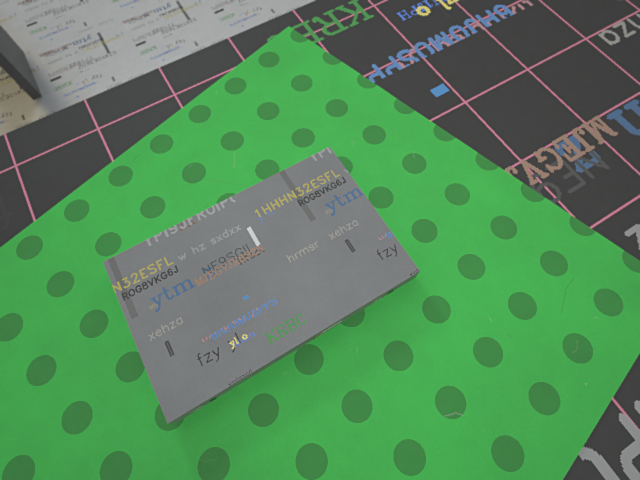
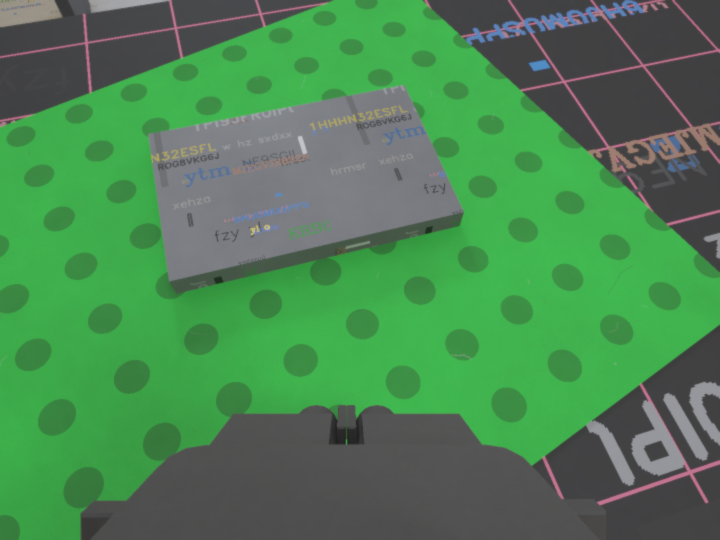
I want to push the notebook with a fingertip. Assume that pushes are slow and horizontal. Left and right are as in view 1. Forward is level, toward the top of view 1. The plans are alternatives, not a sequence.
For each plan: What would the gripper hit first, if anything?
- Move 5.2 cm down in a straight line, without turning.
Nothing
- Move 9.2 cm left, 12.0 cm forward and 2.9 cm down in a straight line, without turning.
Nothing
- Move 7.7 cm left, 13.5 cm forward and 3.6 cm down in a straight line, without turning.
Nothing
